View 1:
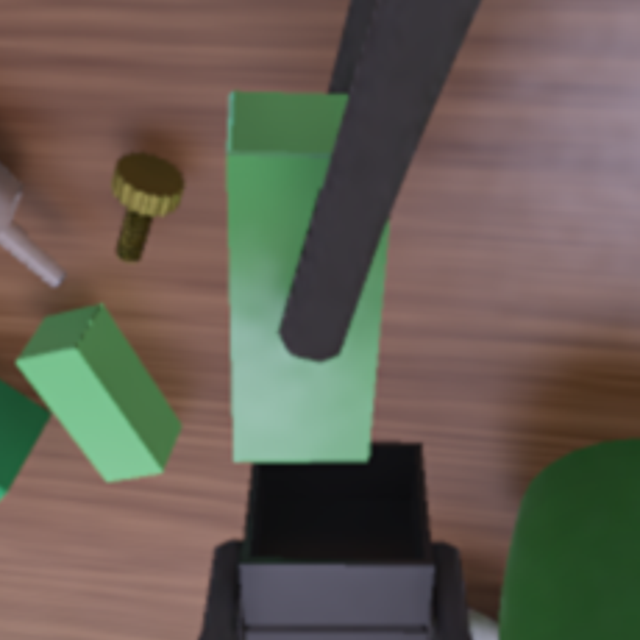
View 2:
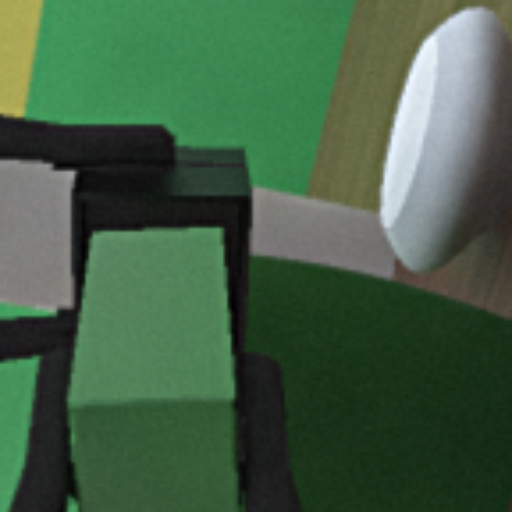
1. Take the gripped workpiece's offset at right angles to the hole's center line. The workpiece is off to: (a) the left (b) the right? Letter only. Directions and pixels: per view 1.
a
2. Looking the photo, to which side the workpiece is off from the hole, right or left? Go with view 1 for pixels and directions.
Left
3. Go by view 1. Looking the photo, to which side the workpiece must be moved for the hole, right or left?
Right
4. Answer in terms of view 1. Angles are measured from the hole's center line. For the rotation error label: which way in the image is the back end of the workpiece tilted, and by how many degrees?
Right, 2°
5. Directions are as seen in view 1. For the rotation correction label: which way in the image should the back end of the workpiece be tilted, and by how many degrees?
Left, 2°
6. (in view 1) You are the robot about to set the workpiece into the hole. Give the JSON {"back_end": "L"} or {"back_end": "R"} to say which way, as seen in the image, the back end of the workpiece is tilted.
{"back_end": "R"}
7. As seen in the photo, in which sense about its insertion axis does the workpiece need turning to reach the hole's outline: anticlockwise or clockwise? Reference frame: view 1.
clockwise
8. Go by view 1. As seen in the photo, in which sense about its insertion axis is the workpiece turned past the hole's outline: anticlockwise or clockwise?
anticlockwise
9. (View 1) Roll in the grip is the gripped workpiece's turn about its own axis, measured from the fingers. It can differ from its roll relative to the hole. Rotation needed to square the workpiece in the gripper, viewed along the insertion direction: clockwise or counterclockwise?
Clockwise
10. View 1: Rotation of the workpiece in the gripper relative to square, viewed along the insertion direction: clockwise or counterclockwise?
Counterclockwise
